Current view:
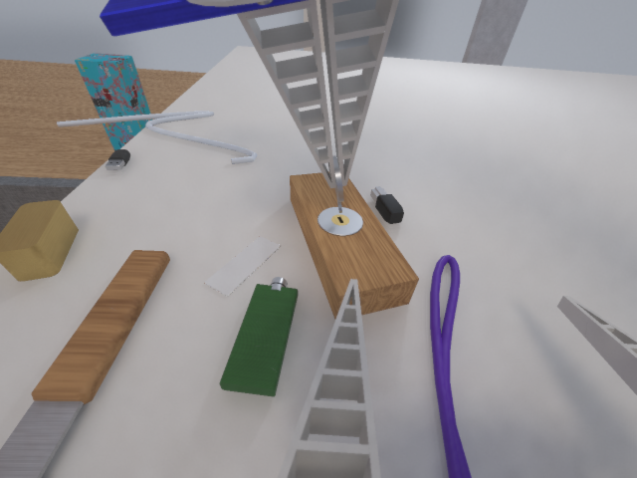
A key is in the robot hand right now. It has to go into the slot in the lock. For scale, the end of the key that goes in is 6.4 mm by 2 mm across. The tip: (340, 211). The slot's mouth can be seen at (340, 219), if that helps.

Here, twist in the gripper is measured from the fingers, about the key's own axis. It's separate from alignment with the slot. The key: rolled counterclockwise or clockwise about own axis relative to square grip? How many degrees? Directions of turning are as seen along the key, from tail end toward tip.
Unclear from this view: probably between 24 degrees clockwise and 17 degrees counterclockwise. I'd look again from closer, or from another side.
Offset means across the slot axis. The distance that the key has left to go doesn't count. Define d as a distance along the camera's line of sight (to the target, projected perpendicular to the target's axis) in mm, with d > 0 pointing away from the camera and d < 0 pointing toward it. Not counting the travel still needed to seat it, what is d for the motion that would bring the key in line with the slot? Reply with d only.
-2.1
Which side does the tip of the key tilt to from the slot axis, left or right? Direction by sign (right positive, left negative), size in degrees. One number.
8
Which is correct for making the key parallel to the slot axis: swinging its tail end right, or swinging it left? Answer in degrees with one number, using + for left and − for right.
-8
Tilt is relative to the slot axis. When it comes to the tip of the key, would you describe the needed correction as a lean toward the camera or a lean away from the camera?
Toward
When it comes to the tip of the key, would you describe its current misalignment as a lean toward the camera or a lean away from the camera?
Away
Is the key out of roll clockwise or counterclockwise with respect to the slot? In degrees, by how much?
Can't tell exactly from this view: somewhere between 28 degrees clockwise and 14 degrees counterclockwise. A closer look or another angle would help.
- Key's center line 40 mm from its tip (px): (335, 168)
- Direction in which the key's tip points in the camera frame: [0.10, 0.54, 0.84]
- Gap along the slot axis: 5.2 mm
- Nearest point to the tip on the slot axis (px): (341, 213)
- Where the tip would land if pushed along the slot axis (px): (339, 218)
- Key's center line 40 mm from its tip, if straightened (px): (346, 157)
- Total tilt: 18 degrees
